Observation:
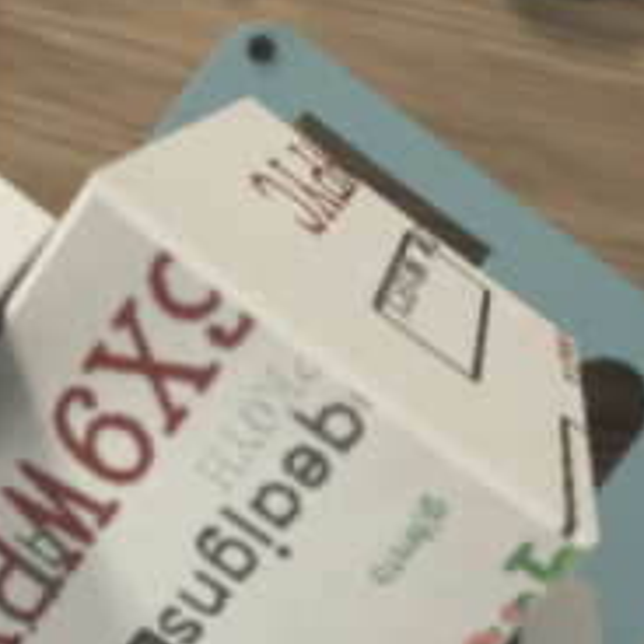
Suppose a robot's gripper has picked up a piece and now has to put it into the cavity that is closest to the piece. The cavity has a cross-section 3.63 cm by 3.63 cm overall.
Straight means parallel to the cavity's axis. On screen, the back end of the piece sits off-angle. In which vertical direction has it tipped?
Down
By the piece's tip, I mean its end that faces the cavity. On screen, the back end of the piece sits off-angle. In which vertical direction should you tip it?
Up
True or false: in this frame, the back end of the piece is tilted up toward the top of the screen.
False
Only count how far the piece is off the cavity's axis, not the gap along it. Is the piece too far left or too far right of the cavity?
left
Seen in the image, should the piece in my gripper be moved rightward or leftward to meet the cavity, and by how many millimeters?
Rightward, 4 mm
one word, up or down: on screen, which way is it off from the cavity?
up
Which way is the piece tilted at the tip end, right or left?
Right
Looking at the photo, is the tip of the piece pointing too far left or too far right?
It's pointing too far right.
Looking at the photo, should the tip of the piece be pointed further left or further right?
It should be pointed further left.
